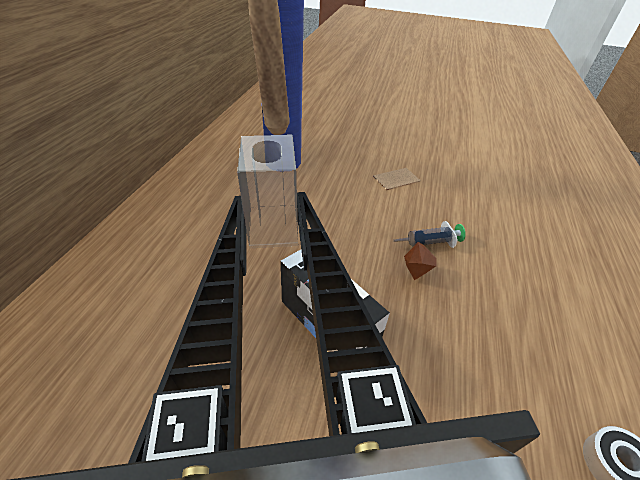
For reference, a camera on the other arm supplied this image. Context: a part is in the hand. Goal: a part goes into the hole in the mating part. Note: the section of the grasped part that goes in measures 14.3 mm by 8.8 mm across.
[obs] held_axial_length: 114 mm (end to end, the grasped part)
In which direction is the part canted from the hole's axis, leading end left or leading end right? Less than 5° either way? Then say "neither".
neither
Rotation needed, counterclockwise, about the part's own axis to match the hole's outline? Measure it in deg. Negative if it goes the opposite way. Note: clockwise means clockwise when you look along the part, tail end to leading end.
0
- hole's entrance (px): [266, 151]
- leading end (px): [278, 129]
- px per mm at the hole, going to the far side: 1.3
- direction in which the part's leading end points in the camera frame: [0.03, 0.72, 0.69]
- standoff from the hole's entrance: 9 mm
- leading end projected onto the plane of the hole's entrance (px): [279, 150]
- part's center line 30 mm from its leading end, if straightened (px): [272, 39]
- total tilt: 3°
